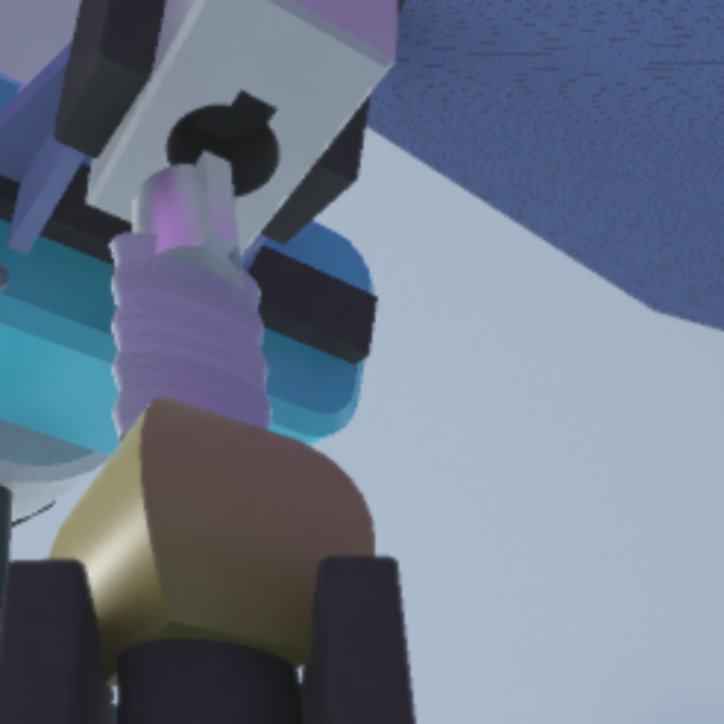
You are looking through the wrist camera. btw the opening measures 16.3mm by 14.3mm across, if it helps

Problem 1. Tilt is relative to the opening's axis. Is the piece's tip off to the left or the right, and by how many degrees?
The left, 6°

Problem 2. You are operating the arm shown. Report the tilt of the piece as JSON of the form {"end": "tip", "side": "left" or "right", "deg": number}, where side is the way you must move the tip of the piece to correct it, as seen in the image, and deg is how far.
{"end": "tip", "side": "right", "deg": 6}

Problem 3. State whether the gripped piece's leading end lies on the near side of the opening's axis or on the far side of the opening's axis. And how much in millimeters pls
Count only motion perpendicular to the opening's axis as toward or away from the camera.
1.4 mm to the near side

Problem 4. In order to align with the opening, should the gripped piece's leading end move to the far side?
Yes

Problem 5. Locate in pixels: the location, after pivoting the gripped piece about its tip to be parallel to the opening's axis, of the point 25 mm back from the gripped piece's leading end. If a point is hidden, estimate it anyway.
(168,377)

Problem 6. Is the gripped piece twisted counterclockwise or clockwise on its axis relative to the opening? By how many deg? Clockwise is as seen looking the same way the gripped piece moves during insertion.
1° clockwise

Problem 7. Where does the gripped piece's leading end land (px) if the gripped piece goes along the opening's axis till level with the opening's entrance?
(190,141)

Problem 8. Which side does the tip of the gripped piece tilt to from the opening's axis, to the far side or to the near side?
Far side

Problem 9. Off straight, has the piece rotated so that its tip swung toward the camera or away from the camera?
Away from the camera

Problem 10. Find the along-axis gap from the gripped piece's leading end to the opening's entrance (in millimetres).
10.8

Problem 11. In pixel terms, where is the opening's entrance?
(222,153)

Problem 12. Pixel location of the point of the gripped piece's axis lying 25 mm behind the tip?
(193,364)

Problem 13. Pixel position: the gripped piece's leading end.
(184,207)

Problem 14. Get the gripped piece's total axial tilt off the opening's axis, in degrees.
9
